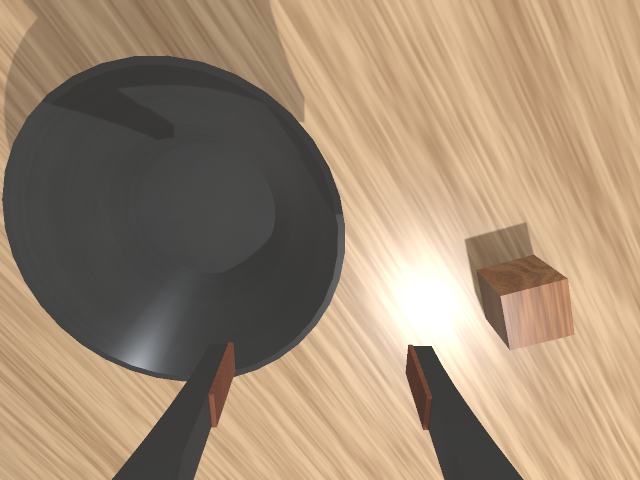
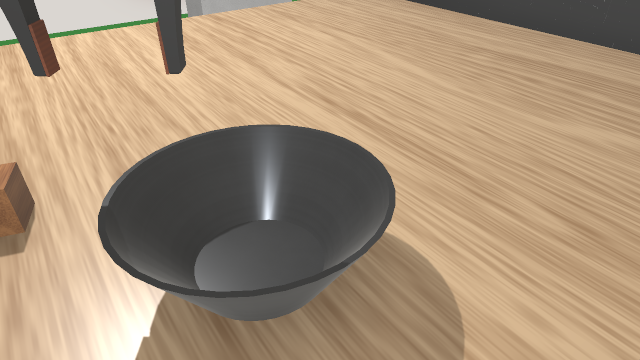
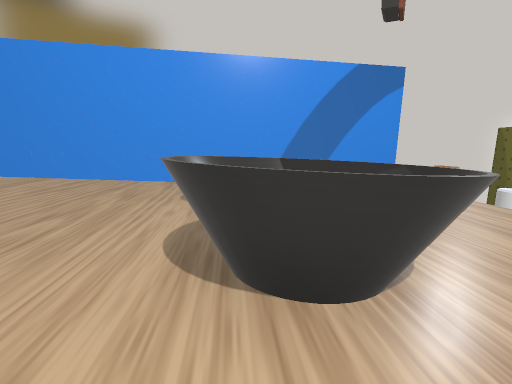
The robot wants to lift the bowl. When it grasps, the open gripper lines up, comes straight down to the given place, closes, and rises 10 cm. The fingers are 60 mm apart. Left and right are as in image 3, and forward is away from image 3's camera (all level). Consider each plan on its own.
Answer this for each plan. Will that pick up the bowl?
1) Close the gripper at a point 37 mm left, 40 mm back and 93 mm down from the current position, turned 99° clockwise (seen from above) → No.
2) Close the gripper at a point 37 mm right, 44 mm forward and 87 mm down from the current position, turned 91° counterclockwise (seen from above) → No.
